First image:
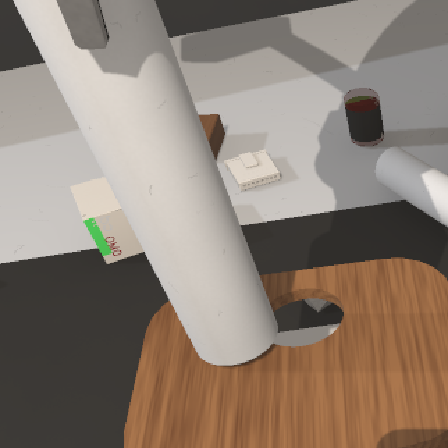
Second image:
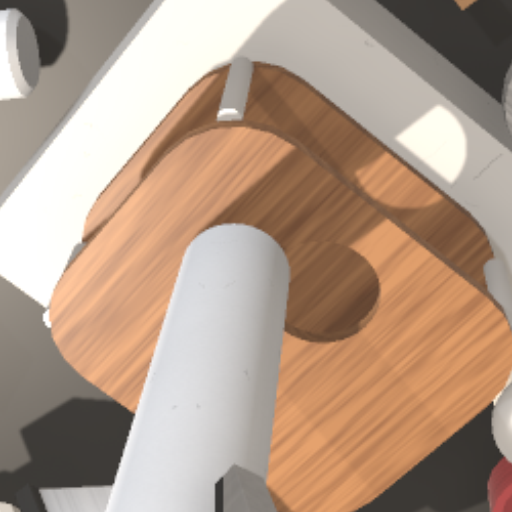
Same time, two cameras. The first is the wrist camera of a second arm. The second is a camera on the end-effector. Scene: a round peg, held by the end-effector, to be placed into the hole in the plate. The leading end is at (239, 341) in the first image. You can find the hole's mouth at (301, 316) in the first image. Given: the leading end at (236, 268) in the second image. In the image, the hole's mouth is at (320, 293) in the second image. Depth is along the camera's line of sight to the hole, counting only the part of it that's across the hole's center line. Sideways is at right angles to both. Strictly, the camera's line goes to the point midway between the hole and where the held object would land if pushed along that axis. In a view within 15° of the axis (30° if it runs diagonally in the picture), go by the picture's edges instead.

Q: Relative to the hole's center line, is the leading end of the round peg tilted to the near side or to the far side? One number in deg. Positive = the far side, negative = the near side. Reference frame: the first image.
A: -2

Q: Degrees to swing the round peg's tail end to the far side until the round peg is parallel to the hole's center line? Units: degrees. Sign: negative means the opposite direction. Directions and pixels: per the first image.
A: -2

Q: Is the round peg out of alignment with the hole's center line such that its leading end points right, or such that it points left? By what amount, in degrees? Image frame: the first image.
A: 1° right

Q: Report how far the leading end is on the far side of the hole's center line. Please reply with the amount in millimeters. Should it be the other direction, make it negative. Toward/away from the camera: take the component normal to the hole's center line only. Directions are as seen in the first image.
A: -2.7

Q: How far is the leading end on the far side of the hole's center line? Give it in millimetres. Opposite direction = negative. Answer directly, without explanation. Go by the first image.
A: -2.7
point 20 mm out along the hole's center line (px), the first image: (284, 261)
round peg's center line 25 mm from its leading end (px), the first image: (207, 269)
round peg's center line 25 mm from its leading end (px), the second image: (223, 329)
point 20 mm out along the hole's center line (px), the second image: (319, 345)
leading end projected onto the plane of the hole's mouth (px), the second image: (236, 267)
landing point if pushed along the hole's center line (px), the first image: (240, 342)

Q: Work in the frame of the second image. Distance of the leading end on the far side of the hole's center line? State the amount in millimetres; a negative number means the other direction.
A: -3.9

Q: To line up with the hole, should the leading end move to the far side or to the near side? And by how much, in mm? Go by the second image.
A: 3.9 mm to the far side
